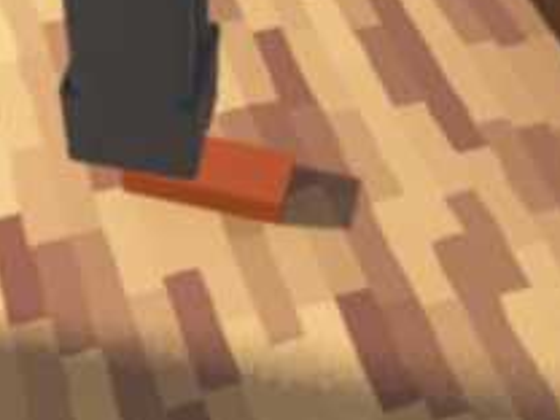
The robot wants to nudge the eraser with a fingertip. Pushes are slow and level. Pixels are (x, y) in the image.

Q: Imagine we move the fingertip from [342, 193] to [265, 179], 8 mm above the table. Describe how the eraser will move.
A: It slides along with almost no turn.
